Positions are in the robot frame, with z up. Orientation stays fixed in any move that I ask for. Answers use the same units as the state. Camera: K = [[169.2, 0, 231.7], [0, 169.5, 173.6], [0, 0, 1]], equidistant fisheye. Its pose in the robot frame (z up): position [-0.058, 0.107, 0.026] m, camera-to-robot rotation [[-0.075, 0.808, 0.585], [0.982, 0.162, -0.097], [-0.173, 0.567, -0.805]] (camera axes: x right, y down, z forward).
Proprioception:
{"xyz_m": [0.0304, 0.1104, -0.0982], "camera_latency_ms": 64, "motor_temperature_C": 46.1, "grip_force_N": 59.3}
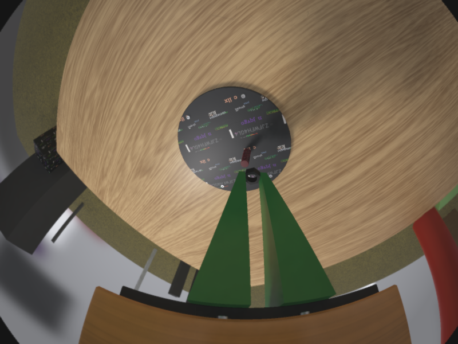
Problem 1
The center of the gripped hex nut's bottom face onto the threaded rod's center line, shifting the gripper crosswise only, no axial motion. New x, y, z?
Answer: [0.0286, 0.1017, -0.0982]

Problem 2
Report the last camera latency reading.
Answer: 64 ms
